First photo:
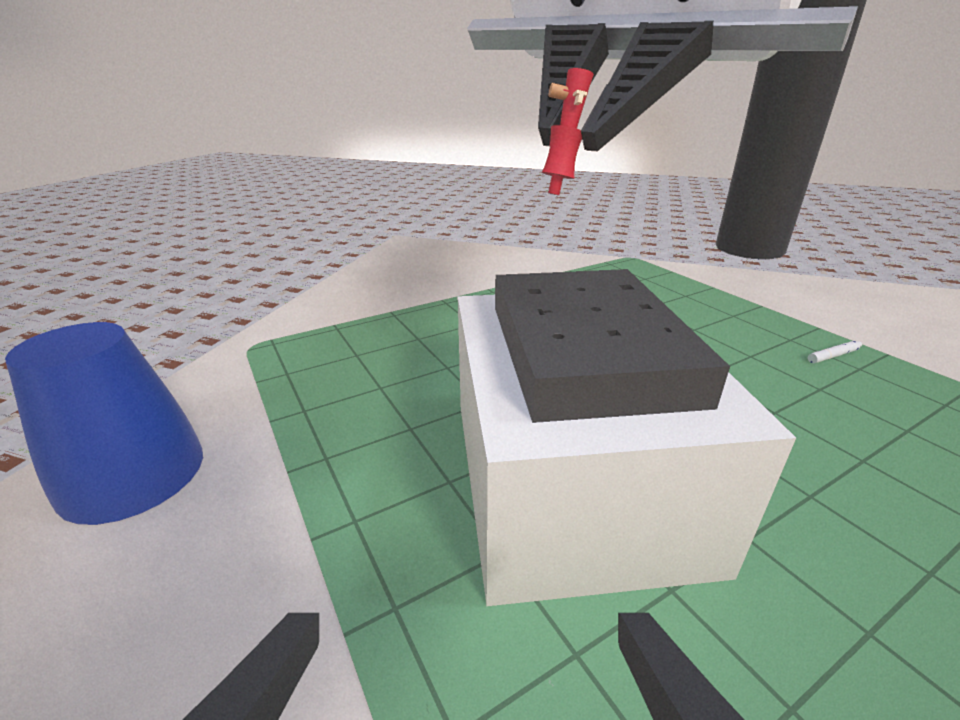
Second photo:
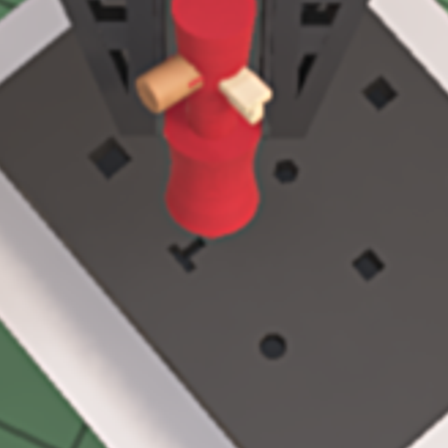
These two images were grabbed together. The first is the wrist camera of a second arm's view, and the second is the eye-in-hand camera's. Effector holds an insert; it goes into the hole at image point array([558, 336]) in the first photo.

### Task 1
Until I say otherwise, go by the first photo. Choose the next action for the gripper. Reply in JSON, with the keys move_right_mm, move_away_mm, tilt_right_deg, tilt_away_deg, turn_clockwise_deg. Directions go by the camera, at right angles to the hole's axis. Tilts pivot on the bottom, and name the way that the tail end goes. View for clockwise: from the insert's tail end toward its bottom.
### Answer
{"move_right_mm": 5.2, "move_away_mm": -9.1, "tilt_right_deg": -9, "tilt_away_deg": -16, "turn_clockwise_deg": 0}
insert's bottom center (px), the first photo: (553, 194)
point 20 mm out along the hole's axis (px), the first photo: (563, 280)
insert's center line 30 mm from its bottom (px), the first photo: (577, 87)
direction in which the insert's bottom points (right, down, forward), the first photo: [-0.19, 0.94, 0.28]
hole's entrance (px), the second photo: (272, 346)
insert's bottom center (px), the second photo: (211, 224)
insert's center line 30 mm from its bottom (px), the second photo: (213, 38)
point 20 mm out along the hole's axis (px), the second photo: (277, 319)
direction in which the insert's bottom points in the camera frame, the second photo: [-0.02, 0.42, 0.91]
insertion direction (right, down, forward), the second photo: [0.00, 0.13, 0.99]
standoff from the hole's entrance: 44.4 mm
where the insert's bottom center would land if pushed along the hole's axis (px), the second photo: (216, 306)
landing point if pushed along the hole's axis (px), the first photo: (544, 323)
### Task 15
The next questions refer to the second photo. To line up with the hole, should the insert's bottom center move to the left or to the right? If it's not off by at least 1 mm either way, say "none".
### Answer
right
